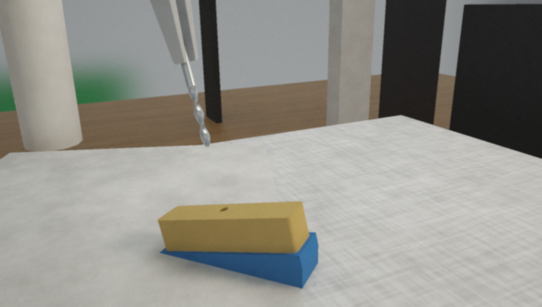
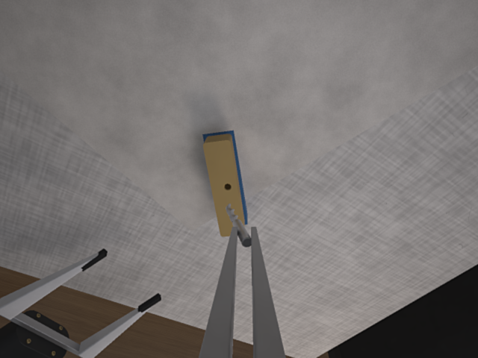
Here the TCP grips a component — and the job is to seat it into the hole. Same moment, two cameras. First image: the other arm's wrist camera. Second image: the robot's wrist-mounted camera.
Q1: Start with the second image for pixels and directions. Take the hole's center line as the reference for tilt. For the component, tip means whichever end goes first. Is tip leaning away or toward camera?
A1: away

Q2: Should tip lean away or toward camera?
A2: toward

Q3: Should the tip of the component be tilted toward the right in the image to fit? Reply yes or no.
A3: yes
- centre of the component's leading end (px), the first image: [207, 146]
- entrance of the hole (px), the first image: [222, 209]
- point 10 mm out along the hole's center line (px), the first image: [219, 196]
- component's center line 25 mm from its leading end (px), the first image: [198, 111]
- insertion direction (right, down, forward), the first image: [0.21, 0.95, 0.23]
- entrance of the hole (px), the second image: [227, 186]
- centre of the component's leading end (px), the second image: [228, 206]
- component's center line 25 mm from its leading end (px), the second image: [232, 215]
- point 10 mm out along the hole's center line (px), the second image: [226, 191]
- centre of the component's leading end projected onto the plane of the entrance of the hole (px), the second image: [230, 184]
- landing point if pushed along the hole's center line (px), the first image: [223, 207]

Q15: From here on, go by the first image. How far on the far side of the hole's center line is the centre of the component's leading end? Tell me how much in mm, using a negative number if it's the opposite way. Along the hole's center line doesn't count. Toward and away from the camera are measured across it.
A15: +4.2

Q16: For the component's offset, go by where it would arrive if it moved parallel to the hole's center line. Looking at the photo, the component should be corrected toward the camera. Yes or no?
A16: Yes
